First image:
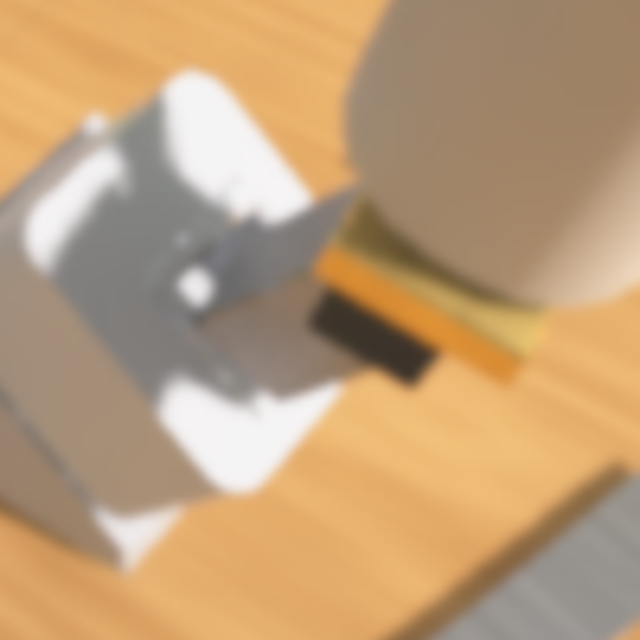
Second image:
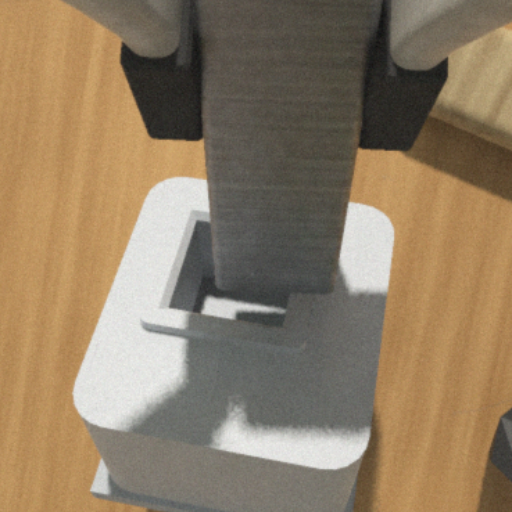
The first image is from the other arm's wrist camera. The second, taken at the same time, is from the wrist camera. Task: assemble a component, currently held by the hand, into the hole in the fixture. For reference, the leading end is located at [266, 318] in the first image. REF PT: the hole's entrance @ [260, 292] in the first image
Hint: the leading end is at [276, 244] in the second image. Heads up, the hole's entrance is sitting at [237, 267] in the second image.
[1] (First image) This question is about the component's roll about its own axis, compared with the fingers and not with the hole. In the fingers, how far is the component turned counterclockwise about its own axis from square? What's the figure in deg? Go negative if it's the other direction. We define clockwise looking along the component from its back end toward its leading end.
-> 0.3

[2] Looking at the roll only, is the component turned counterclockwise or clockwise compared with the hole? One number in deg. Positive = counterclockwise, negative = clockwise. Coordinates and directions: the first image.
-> 8.7

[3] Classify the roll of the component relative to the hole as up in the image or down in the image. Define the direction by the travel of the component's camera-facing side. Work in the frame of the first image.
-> Down

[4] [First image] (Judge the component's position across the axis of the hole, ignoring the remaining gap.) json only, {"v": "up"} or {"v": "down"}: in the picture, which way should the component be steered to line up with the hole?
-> {"v": "up"}

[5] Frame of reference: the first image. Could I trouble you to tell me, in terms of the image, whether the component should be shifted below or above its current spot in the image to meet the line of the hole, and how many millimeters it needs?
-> Above, 4.1 mm

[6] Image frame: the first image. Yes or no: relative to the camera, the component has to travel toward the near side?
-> No

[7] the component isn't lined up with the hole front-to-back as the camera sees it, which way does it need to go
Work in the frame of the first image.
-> back, away from the camera
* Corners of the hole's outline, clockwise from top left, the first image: [256, 205], [333, 302], [264, 381], [183, 281]
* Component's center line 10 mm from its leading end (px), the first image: [304, 302]
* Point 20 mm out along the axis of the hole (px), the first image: [337, 258]
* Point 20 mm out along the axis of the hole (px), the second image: [234, 192]
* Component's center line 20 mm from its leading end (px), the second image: [279, 163]
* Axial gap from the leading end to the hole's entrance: 5.9 mm
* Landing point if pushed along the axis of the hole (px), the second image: [275, 264]
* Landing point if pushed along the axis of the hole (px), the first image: [244, 327]
